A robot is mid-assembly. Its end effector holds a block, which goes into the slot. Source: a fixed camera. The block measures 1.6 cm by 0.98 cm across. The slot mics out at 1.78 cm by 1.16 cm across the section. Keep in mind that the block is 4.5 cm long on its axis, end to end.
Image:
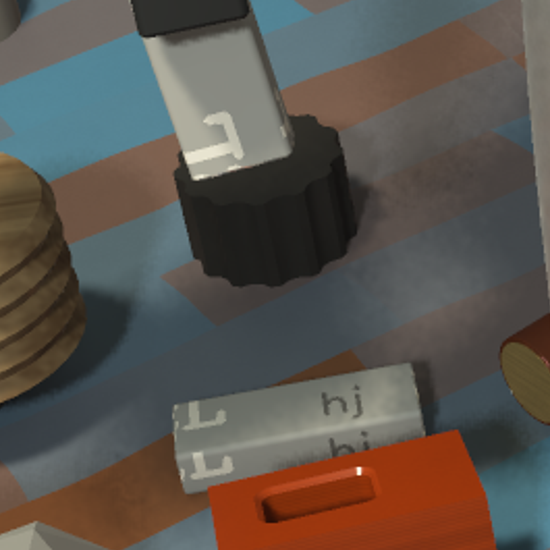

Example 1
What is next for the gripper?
Swing the block's tail end 6° right, pivoting on its tip. Twist it 9° counterclockwise, as seen from its tail end. Move the block 0.0129 m to the near side. Then guide it straight in.
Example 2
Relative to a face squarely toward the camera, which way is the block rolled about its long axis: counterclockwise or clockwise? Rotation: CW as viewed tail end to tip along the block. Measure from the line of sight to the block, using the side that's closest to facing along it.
Clockwise
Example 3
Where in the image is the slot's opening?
[317, 494]
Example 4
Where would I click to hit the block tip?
[244, 158]
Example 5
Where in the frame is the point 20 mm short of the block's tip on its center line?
[202, 37]
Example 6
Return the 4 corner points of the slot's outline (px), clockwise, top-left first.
[258, 492], [367, 466], [377, 496], [265, 522]
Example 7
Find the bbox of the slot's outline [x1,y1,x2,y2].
[258, 466, 377, 522]
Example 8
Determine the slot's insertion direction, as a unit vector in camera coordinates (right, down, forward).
[0.16, 0.90, 0.41]
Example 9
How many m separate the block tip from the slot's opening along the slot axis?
0.0522 m
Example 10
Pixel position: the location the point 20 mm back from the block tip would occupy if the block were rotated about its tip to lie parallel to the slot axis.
[216, 32]
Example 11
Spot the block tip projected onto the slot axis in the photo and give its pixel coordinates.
[248, 183]
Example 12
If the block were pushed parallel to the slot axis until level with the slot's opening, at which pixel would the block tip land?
[311, 461]
